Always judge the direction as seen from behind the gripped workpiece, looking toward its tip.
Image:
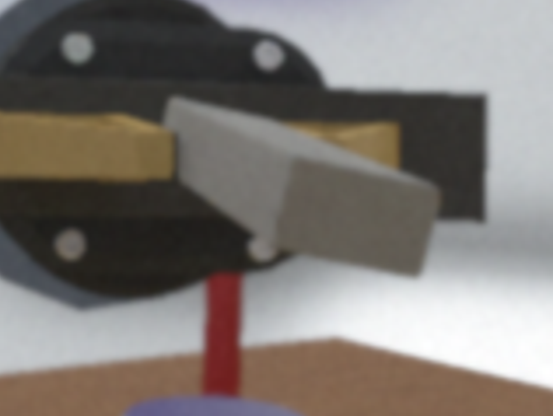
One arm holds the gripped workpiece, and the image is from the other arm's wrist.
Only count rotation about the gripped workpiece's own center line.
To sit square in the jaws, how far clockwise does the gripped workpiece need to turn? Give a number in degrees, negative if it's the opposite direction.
+11
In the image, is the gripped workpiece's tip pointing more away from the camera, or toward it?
toward
